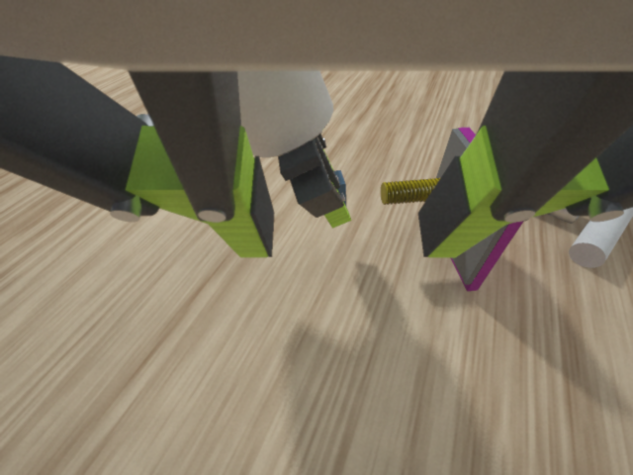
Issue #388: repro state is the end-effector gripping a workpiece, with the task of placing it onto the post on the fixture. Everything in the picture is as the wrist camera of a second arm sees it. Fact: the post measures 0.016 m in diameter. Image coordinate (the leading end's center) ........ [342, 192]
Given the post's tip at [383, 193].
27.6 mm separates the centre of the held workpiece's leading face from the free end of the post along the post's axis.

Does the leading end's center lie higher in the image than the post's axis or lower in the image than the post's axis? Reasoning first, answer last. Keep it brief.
Leading end at [342, 192], post at [383, 193]
Gap along the axis ≈ 27.6 mm
Pushed straight on, it lands at [382, 189]
Its miss has a component of 4.6 px up in the image
Scale that way ≈ 1.48 px/mm
Offset = 4.6 / 1.48 = 3.1 mm
Final answer: higher
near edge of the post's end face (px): [386, 193]
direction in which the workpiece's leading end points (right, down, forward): [0.99, -0.11, 0.12]
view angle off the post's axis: 74 degrees
